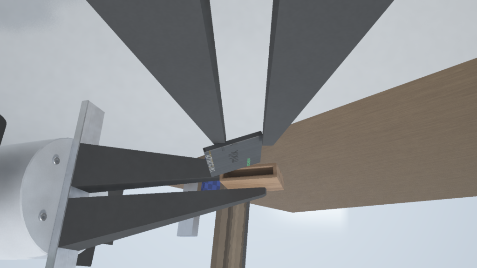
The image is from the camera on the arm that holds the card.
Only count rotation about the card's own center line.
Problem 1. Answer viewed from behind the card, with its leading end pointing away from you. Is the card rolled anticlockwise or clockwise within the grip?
anticlockwise

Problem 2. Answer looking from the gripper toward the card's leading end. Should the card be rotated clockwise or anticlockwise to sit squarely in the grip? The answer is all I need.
clockwise

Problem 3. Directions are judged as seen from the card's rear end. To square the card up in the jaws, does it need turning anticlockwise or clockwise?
clockwise
